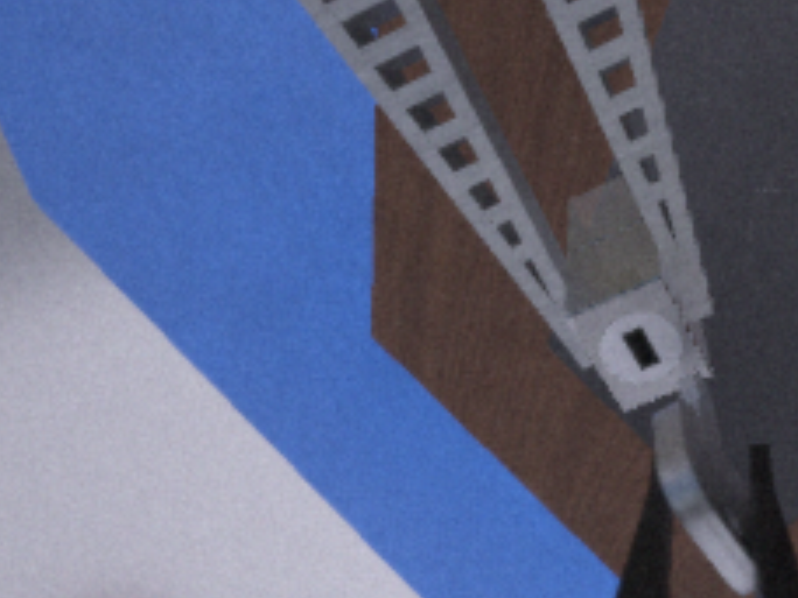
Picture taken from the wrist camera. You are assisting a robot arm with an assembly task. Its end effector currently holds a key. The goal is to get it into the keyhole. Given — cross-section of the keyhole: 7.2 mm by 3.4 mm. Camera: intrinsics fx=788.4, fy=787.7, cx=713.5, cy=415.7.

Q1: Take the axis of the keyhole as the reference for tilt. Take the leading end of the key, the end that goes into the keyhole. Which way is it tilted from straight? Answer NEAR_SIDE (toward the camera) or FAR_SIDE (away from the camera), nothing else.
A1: FAR_SIDE

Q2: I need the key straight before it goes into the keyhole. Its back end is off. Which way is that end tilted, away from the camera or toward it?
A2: Toward the camera.

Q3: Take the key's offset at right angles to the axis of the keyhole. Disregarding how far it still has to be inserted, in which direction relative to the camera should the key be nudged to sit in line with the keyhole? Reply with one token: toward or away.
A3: toward

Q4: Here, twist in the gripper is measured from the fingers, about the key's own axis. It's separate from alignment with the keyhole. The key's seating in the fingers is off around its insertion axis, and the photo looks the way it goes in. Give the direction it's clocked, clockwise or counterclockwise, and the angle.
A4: counterclockwise, 29.6°

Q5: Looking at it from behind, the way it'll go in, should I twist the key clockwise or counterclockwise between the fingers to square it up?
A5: clockwise

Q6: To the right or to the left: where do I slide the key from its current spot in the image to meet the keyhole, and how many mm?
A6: To the left, 7.1 mm

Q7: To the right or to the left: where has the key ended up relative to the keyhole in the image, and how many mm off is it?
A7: To the right, 7.1 mm

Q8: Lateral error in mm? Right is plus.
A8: 7.1 mm
